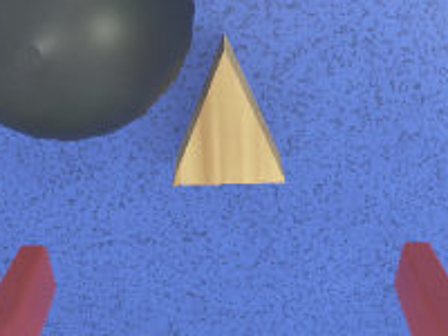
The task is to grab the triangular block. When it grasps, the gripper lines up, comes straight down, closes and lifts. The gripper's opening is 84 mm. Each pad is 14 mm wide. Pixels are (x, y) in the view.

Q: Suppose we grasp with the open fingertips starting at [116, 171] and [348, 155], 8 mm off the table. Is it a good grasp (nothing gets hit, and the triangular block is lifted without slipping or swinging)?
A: Yes
